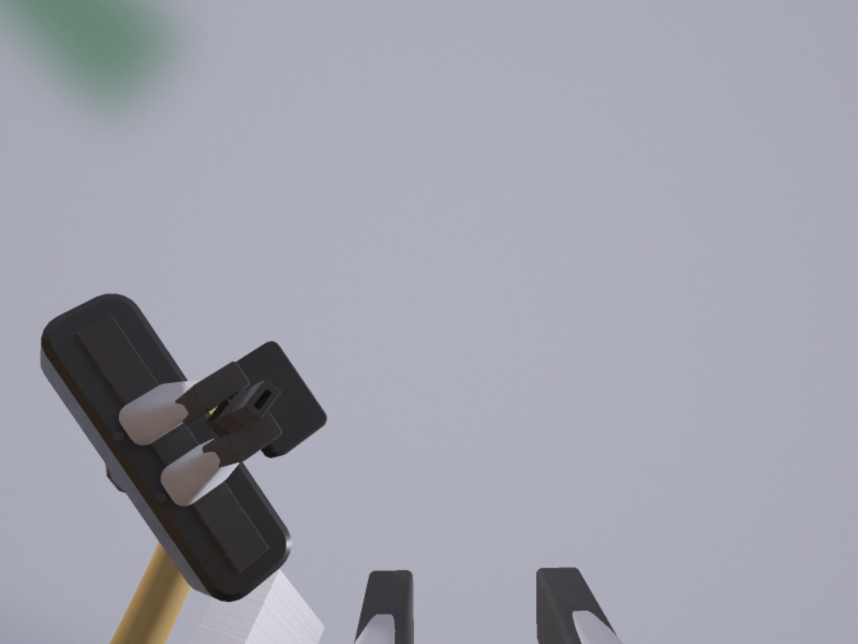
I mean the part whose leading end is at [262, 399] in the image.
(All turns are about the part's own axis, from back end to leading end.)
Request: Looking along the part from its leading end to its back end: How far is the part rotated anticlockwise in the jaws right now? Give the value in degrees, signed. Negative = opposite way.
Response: 19
